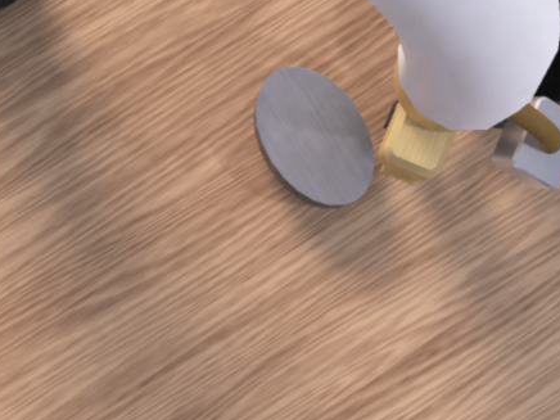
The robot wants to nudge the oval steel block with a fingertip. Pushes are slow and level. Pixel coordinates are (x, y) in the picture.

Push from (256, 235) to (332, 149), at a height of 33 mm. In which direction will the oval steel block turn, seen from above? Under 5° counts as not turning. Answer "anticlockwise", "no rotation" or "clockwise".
anticlockwise
